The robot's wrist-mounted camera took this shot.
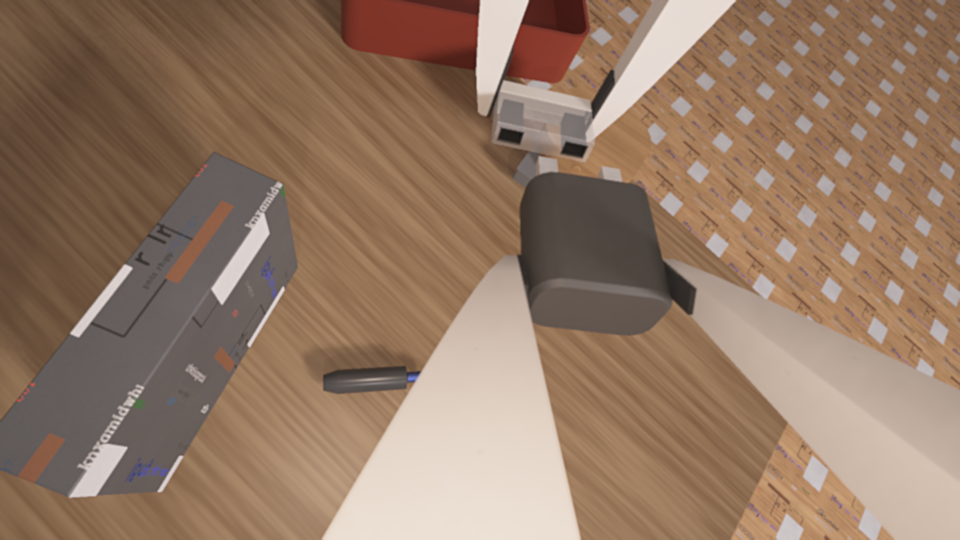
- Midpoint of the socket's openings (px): (542, 143)
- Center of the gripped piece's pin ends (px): (577, 166)
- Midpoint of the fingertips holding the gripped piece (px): (587, 267)
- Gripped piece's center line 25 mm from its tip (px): (584, 221)
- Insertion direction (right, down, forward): [0.07, -0.80, 0.60]
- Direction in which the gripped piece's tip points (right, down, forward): [0.02, -0.80, 0.60]
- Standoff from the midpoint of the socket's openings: 2 mm
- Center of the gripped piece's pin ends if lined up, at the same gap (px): (542, 148)
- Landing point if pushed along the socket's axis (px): (577, 161)
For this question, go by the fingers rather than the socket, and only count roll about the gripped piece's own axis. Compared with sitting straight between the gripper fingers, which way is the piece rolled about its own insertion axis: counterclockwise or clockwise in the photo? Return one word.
clockwise
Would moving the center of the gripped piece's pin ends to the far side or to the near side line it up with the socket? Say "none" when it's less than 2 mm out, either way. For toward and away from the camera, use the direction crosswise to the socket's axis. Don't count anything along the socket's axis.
Near side
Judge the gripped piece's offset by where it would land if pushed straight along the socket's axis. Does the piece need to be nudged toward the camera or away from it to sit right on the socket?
Toward it
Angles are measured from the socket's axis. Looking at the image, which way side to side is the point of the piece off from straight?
Left
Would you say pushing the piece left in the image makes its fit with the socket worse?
No
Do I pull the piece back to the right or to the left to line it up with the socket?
left
